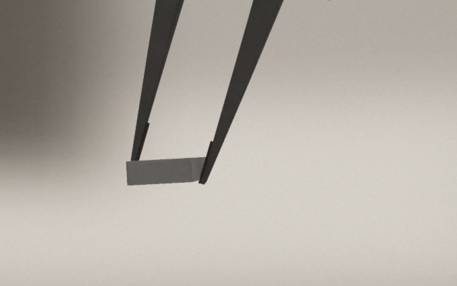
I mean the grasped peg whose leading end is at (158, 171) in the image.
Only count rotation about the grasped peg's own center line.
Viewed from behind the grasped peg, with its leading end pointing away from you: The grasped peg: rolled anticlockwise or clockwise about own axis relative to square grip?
Clockwise

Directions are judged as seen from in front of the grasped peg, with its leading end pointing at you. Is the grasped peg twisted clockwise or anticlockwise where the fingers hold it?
Anticlockwise
